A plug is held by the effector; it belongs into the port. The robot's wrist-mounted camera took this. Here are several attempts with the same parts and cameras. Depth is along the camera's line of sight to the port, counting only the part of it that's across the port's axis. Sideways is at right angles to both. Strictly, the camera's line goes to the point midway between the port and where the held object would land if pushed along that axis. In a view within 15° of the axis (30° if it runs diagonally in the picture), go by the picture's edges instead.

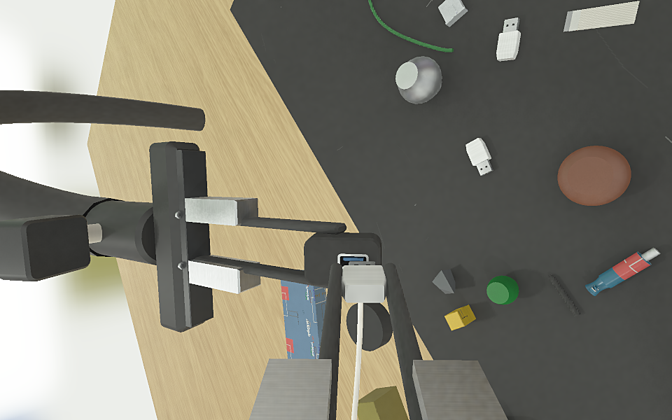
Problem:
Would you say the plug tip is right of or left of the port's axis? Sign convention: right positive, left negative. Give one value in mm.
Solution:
4.6
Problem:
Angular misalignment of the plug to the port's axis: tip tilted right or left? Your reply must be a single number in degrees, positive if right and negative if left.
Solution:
-6

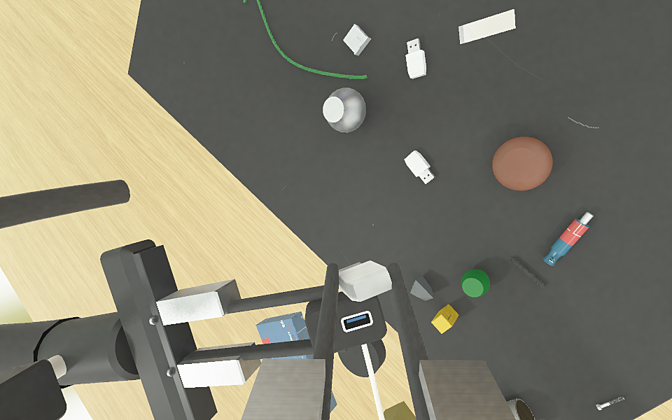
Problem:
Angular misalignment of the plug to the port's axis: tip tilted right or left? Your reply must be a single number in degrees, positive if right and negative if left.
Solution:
-11

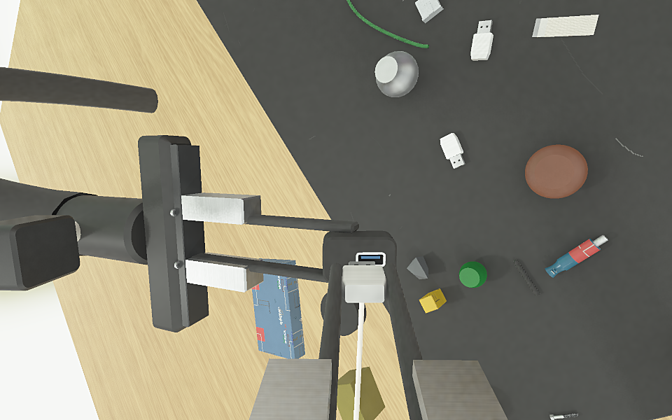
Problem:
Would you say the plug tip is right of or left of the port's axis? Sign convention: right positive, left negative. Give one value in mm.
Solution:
-5.0
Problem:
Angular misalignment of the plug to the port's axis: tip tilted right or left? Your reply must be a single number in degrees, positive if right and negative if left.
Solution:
2

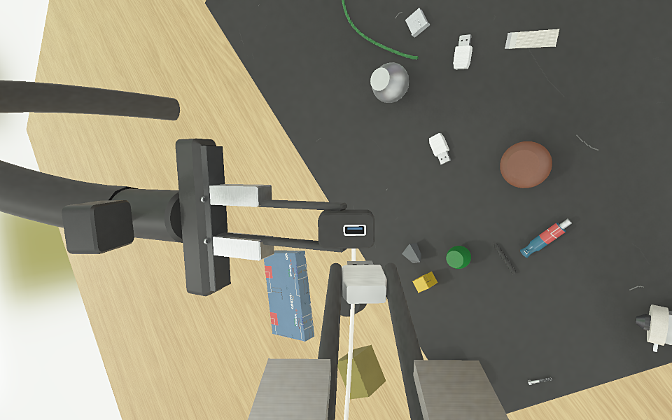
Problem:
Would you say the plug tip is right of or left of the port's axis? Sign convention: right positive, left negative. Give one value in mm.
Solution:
0.9
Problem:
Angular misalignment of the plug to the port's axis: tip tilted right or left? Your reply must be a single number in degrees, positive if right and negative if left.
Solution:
-2

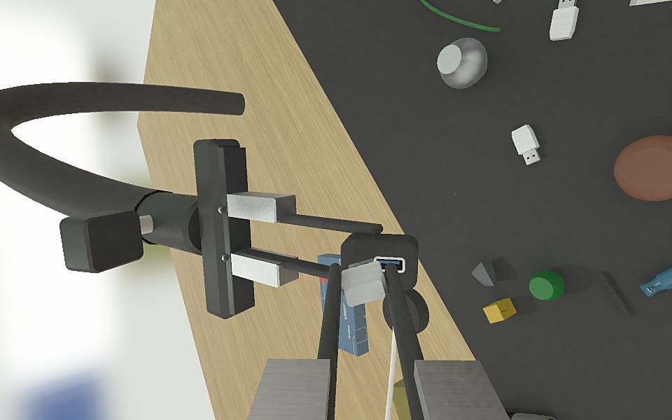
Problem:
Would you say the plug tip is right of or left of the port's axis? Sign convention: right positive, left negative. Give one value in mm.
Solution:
-11.5
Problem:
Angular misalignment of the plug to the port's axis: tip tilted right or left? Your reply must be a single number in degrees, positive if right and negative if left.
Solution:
-10
